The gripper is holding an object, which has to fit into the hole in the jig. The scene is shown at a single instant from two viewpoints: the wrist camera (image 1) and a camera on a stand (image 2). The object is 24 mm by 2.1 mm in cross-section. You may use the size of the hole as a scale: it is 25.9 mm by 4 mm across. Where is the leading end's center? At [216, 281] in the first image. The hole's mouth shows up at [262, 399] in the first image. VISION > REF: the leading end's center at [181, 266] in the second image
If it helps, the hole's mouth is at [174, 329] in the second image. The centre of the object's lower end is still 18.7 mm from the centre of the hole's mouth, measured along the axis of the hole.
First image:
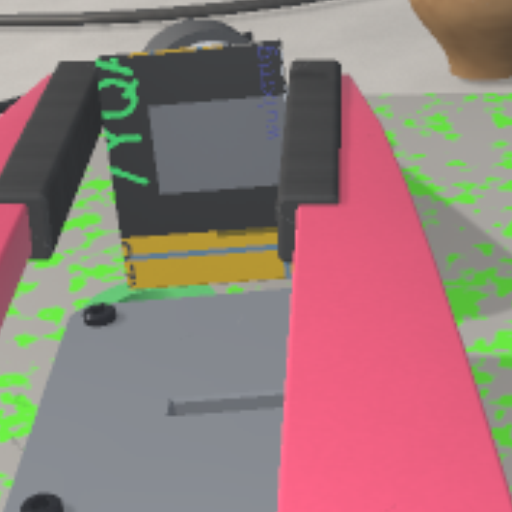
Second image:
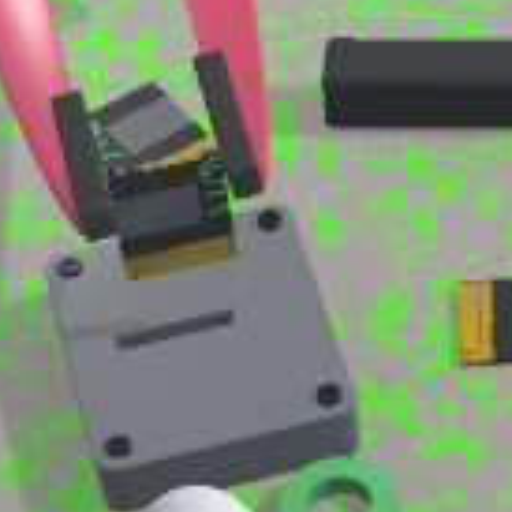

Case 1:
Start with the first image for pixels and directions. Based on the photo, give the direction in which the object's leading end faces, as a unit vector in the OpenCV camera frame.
[0.09, 0.96, 0.28]

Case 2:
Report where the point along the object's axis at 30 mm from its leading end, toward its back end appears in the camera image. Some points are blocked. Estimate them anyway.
[189, 64]

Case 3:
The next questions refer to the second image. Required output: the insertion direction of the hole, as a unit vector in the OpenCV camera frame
[0.06, 0.62, 0.78]

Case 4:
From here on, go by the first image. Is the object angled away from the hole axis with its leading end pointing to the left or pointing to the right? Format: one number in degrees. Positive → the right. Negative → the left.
-1

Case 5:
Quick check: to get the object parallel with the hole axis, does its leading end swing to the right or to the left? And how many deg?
right, 1°

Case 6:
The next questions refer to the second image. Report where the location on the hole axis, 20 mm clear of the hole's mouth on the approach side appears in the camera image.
[162, 265]

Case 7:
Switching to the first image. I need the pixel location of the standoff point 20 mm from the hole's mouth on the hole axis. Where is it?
[245, 271]

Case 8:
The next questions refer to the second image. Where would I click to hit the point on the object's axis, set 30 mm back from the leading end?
[164, 169]

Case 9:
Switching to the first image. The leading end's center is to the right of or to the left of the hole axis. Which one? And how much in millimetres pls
left, 4.0 mm

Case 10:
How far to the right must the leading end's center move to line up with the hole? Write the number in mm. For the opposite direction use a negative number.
+4.0

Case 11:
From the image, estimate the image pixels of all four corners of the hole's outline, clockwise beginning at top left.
[173, 399], [354, 384], [355, 398], [170, 414]

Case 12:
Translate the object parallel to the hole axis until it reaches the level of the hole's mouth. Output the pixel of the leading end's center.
[234, 400]

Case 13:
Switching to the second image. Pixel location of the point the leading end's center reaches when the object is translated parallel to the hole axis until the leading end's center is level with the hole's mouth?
[192, 326]
